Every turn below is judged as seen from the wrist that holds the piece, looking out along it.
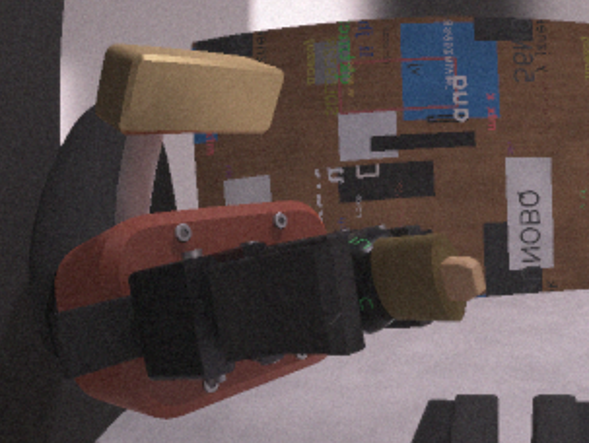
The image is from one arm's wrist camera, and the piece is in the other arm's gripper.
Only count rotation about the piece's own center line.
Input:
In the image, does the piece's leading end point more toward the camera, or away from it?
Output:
Toward

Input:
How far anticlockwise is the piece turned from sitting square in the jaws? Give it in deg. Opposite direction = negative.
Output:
-17

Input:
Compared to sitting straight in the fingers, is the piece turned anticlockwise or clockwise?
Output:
Clockwise
